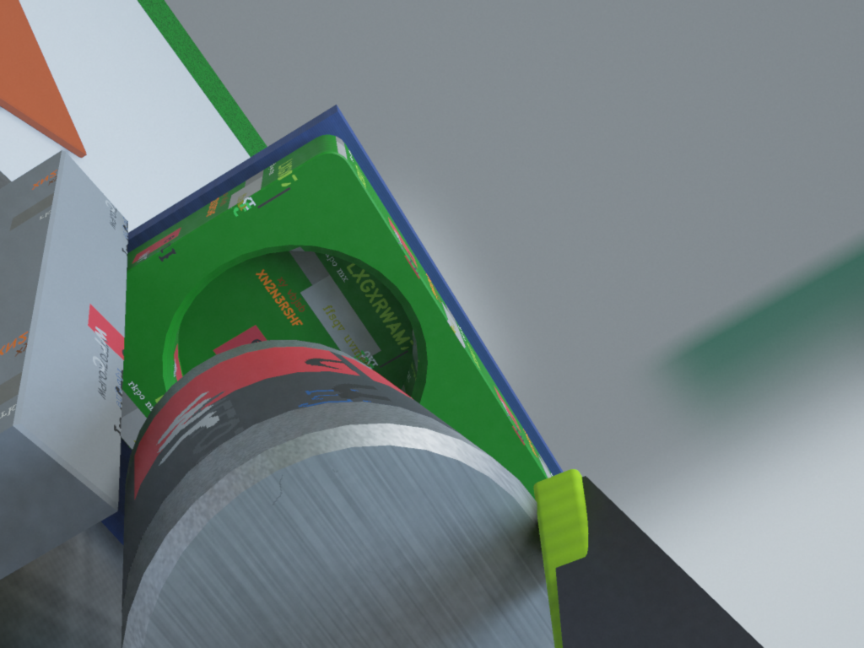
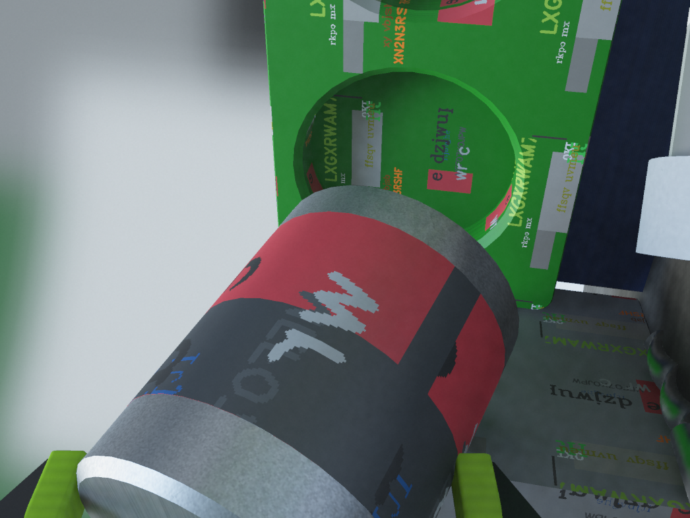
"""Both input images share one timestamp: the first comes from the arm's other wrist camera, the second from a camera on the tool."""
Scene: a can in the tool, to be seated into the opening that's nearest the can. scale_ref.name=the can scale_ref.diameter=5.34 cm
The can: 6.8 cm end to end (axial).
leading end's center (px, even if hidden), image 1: (278, 481)
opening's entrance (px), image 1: (297, 369)
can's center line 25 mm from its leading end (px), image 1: (301, 527)
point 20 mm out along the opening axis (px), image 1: (297, 412)
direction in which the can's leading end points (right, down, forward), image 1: [-0.30, -0.13, 0.94]
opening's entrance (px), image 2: (405, 177)
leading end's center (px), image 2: (397, 284)
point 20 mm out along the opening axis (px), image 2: (394, 221)
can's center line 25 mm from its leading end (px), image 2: (341, 372)
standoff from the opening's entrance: 42 mm
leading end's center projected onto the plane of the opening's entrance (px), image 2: (421, 178)
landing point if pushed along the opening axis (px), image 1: (282, 379)
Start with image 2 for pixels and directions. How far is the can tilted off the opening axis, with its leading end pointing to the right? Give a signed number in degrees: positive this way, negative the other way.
15
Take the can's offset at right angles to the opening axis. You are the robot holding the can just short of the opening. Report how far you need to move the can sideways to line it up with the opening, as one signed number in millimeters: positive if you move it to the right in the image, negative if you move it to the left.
-4 mm
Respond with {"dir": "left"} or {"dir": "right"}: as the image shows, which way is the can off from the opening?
{"dir": "right"}
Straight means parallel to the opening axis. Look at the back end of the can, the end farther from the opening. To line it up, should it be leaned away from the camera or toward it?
Toward it
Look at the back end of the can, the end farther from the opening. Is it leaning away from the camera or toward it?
Away
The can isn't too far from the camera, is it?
No, it isn't.
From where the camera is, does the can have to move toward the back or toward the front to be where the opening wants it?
back
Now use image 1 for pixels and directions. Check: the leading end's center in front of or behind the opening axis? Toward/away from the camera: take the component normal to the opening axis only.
behind
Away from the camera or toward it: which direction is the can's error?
Away from the camera.
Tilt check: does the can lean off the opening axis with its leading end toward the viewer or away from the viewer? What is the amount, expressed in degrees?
16° away
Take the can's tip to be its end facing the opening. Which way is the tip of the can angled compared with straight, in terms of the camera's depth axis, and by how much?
Away from the camera, 16°
